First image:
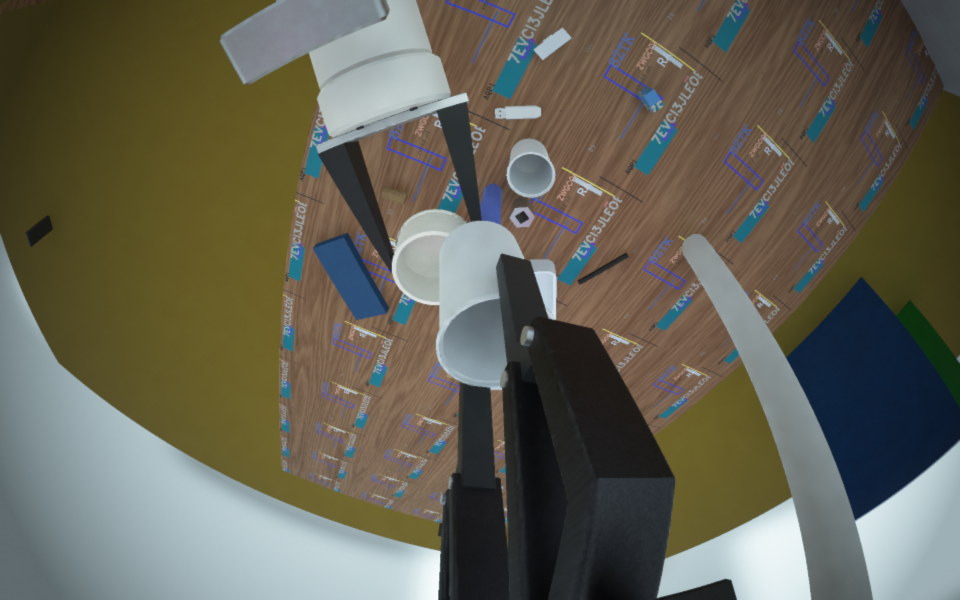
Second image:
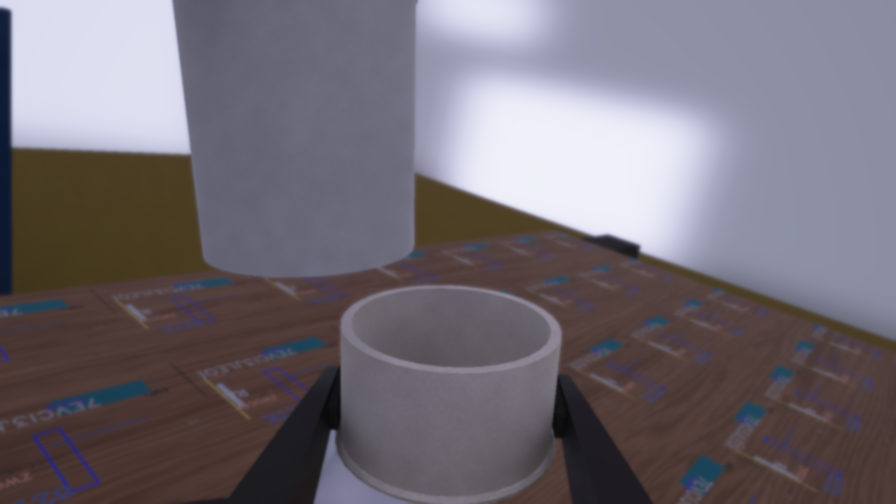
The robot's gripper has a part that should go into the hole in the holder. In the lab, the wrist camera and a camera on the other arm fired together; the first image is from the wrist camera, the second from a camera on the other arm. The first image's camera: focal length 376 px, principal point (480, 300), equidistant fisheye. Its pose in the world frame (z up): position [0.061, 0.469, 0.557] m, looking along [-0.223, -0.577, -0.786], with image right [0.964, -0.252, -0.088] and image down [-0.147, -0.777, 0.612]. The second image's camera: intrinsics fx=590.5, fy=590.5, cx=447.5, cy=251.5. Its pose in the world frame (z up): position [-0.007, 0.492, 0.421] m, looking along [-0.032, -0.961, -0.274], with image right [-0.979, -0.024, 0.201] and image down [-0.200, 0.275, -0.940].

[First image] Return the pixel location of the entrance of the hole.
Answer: (434, 270)

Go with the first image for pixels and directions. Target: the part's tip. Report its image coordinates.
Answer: (479, 257)

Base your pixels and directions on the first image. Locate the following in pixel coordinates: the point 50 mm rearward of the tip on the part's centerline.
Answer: (491, 312)

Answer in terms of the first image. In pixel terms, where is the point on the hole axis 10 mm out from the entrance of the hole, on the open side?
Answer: (433, 278)

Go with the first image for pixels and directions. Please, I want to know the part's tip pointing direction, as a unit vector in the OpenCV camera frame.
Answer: [-0.11, -0.59, 0.80]

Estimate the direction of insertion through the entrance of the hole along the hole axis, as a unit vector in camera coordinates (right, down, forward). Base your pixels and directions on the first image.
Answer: [-0.06, -0.58, 0.81]

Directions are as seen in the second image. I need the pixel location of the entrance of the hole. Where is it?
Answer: (451, 321)

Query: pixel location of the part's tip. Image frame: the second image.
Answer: (312, 247)

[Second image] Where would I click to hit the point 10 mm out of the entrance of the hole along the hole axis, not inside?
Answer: (453, 283)

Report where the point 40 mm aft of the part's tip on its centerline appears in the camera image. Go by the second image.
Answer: (302, 55)

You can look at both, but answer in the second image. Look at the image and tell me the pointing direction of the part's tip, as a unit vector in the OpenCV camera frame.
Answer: [-0.01, 0.97, 0.26]

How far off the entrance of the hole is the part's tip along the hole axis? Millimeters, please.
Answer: 21 mm

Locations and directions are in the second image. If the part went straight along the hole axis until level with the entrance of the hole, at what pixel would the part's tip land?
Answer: (313, 335)

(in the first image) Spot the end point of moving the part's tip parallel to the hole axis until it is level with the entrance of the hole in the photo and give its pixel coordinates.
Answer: (477, 240)

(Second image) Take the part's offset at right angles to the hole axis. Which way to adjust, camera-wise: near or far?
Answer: Far.

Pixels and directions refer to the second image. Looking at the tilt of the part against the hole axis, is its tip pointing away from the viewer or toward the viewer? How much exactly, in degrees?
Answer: toward, 1°

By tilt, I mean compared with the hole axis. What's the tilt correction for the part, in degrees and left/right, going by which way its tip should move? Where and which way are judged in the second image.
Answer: 2° left

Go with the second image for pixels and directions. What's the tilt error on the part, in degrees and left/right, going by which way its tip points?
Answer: 2° right

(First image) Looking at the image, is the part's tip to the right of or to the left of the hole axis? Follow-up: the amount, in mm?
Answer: right, 27 mm

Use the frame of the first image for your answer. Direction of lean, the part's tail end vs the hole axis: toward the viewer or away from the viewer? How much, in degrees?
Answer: 0°
